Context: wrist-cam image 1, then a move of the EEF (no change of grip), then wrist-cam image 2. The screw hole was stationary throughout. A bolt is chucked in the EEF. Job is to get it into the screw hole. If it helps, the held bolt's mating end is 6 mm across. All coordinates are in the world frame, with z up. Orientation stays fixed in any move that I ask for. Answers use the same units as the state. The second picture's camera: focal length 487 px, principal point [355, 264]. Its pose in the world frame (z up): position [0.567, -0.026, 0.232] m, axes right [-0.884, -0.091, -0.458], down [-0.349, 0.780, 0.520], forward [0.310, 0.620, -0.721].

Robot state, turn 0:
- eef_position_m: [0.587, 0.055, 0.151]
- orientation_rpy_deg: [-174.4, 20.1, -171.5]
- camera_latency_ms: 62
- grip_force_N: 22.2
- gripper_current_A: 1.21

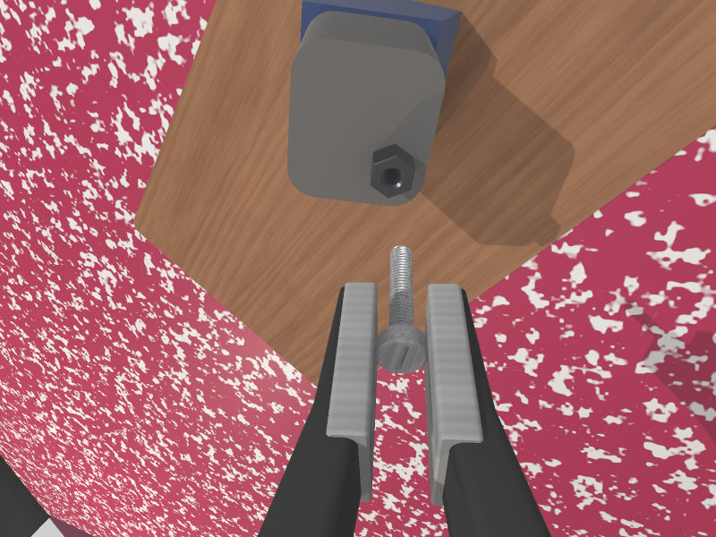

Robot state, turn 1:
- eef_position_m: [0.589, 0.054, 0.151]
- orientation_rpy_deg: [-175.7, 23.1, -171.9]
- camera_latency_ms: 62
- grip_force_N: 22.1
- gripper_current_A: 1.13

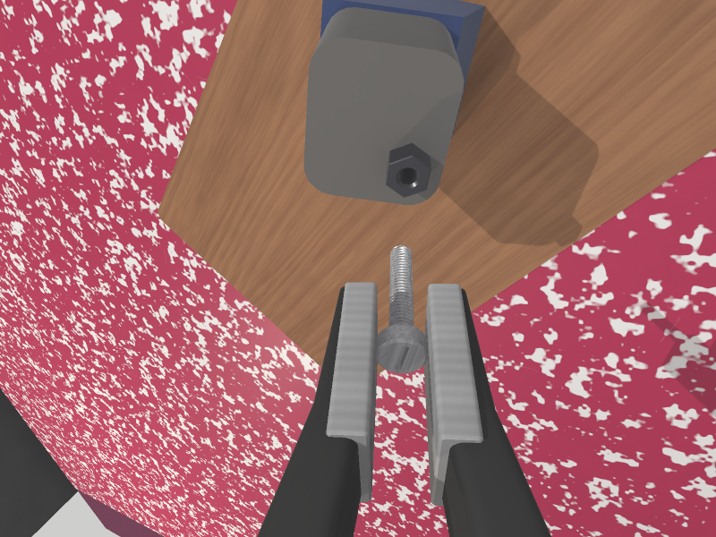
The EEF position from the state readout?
[0.589, 0.054, 0.151]

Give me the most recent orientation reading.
[-175.7, 23.1, -171.9]

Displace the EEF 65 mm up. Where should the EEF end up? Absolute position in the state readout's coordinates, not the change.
[0.589, 0.054, 0.216]

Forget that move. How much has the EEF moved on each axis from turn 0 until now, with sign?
[0.002, -0.001, 0.000]

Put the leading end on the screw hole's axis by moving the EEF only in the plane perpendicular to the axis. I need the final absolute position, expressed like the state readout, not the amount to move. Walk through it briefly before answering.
Now at [0.589, 0.054, 0.151]
Move by [-0.002, -0.001, -0.001]
x: 0.589 - 0.002 = 0.587
y: 0.054 - 0.001 = 0.053
z: 0.151 - 0.001 = 0.150
Answer: [0.587, 0.053, 0.150]
